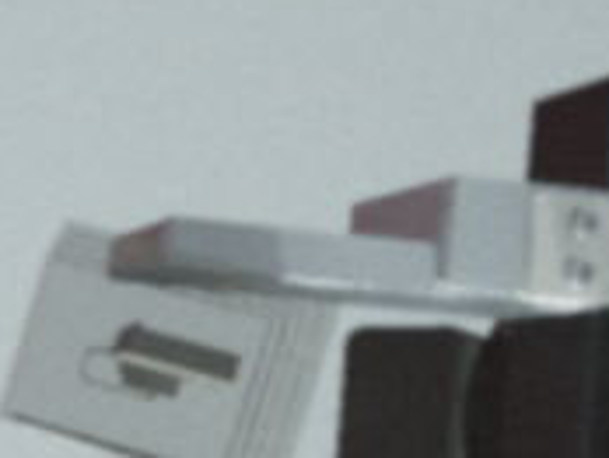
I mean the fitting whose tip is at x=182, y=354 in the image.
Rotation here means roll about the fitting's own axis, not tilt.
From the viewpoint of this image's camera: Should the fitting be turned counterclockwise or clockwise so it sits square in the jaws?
counterclockwise
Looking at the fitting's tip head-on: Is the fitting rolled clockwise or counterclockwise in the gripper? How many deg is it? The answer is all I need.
clockwise, 12°
